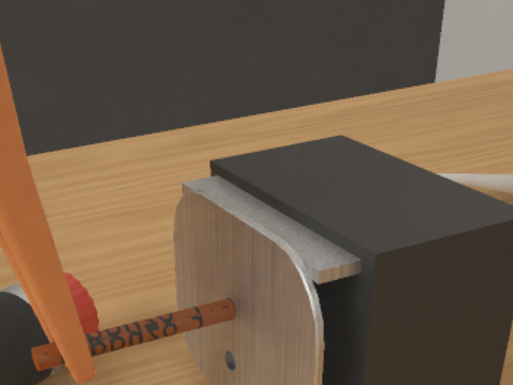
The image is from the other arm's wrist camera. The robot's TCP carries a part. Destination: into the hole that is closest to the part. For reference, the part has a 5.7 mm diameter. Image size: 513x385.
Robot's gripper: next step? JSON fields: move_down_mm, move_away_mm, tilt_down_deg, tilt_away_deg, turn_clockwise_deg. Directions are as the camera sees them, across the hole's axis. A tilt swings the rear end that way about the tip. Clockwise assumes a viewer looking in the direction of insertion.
{"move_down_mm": 0.0, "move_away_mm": 0.0, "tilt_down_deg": 0, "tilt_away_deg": 0, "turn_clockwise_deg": 0}

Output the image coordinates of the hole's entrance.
(230, 308)

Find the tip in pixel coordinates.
(229, 309)

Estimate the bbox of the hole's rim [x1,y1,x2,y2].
[224, 297, 235, 319]

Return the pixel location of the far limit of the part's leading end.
(225, 310)

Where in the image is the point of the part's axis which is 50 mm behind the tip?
(47, 356)

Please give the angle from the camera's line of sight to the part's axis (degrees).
65.0 degrees

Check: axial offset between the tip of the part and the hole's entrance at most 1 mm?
yes

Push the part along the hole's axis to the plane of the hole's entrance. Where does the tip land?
(230, 308)
